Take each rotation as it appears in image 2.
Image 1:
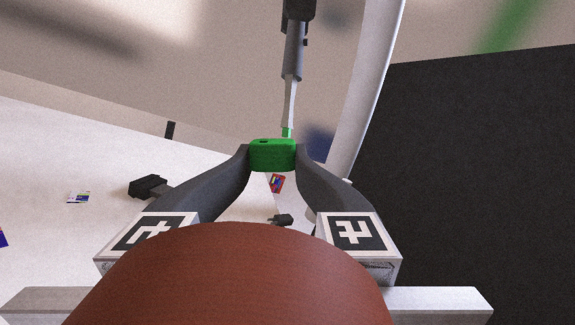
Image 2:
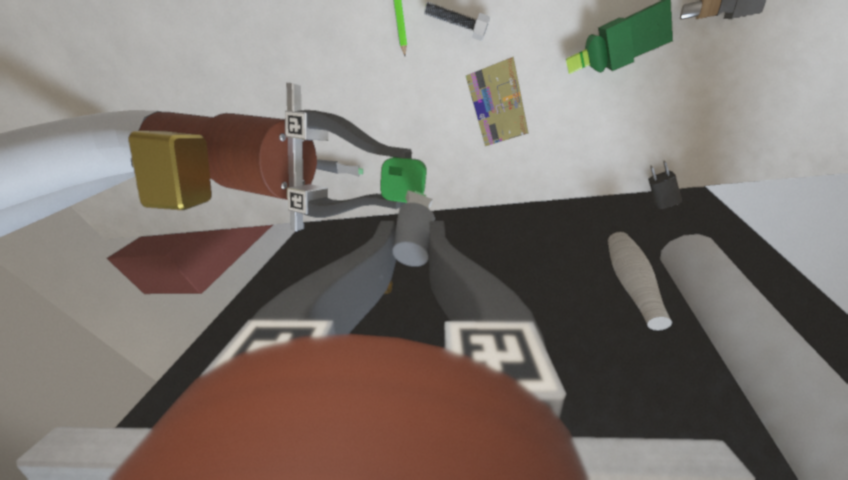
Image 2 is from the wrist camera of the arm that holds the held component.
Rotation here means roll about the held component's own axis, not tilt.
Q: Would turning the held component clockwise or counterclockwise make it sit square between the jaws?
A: Counterclockwise

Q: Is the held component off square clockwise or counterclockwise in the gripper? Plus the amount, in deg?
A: Clockwise, 20°

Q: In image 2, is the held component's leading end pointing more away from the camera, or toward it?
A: Away
